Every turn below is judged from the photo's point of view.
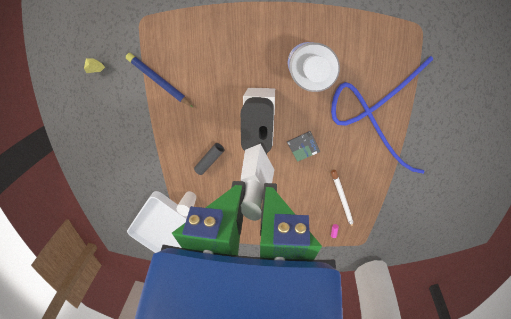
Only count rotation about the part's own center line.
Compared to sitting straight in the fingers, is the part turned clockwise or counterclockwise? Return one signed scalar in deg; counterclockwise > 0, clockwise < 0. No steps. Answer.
28
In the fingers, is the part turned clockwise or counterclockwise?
counterclockwise
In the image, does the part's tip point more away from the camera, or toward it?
away
